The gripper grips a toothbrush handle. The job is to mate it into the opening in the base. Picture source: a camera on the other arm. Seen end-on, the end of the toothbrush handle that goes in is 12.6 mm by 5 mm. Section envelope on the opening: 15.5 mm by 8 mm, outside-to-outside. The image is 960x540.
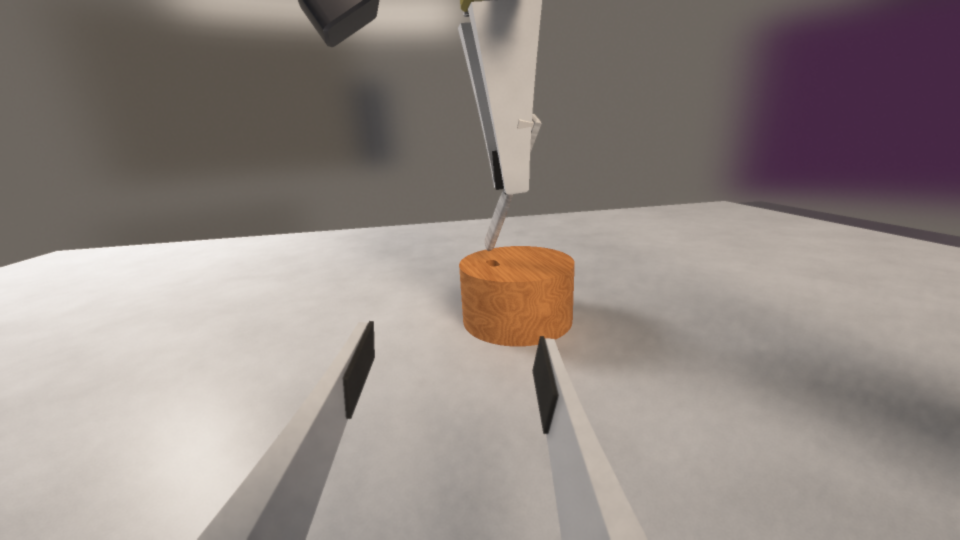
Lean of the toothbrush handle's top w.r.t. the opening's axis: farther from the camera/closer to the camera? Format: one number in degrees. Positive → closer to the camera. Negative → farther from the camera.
+22
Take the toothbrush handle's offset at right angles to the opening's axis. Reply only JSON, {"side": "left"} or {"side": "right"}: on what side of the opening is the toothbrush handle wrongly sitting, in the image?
{"side": "left"}
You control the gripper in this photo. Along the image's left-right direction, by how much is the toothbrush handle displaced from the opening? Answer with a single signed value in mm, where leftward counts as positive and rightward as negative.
+3.4 mm
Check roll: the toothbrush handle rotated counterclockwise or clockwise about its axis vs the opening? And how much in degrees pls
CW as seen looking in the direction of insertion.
Can't tell exactly from this view: probably between 12° clockwise and 16° counterclockwise. I'd look again from closer, or from another side.
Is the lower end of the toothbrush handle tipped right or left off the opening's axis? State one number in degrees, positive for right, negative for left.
-18
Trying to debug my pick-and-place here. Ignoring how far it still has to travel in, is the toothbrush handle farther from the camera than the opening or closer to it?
Farther
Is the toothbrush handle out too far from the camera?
Yes
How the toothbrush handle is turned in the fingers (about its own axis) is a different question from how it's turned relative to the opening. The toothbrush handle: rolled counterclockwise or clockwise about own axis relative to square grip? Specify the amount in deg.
Hard to tell from this view: somewhere between 8° clockwise and 20° counterclockwise. A closer look or another angle would help.
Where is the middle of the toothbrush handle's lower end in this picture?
[487, 247]
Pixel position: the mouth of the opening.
[492, 263]
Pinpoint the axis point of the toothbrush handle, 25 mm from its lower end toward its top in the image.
[497, 220]
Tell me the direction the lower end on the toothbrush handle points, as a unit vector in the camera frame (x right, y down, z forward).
[-0.27, 0.72, 0.64]
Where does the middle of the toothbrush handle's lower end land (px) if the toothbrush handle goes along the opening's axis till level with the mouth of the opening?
[488, 260]
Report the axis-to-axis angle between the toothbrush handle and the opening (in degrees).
29
